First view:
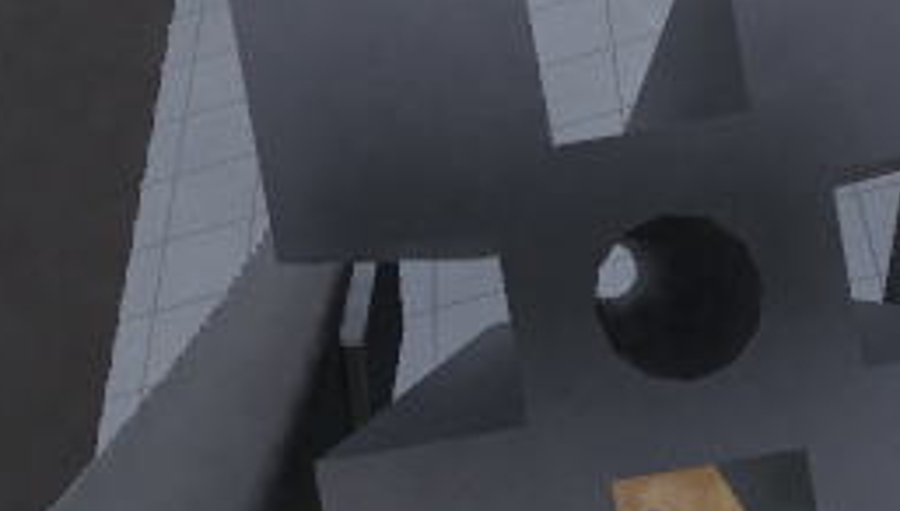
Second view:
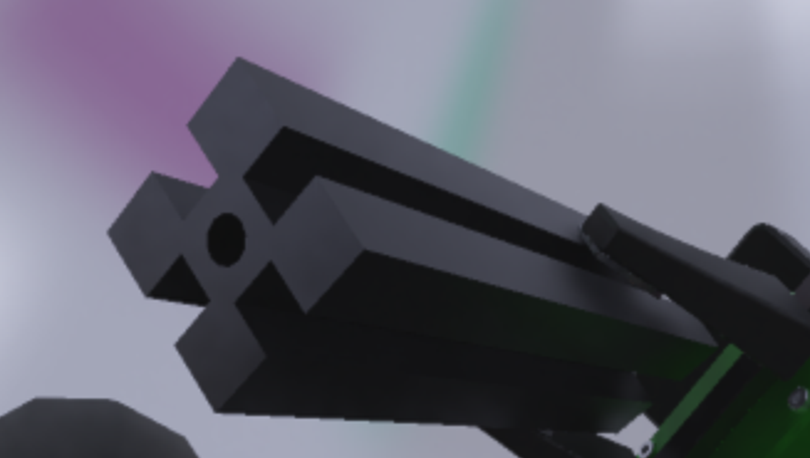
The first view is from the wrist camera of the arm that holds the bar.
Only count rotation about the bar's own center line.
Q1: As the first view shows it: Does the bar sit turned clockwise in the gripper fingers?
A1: No
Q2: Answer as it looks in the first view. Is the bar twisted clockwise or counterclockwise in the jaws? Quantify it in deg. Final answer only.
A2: 10.5° counterclockwise
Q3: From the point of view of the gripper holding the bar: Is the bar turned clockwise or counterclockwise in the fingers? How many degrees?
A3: 10.5° counterclockwise
